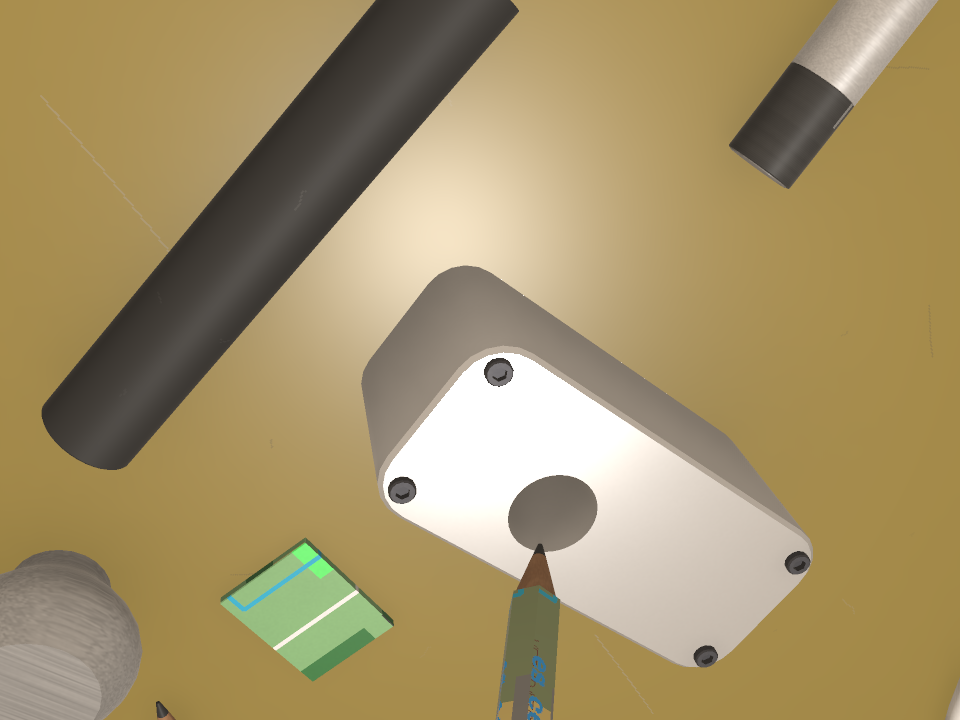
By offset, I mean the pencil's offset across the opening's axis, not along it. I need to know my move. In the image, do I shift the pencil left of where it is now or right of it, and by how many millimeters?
Right of it, 4.1 mm

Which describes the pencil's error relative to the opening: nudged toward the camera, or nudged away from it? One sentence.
It's nudged toward the camera.

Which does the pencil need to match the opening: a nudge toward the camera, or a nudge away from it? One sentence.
It needs a nudge away from the camera.

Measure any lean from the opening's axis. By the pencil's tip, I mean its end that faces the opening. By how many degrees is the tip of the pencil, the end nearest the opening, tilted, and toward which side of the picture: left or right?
17° to the right

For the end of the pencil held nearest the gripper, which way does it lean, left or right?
left
